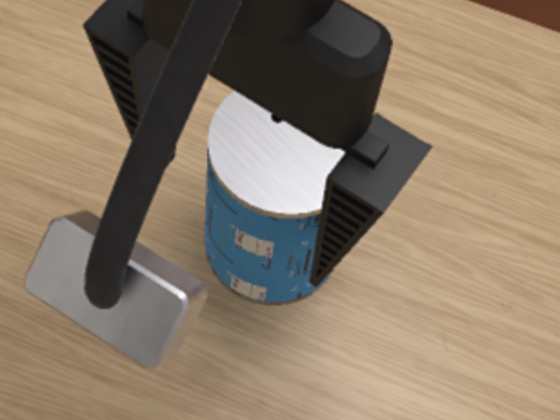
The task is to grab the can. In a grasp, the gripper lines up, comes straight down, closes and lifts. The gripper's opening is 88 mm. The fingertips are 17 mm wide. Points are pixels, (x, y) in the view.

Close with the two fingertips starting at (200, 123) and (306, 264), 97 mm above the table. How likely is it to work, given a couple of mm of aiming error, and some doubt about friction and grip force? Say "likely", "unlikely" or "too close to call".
too close to call
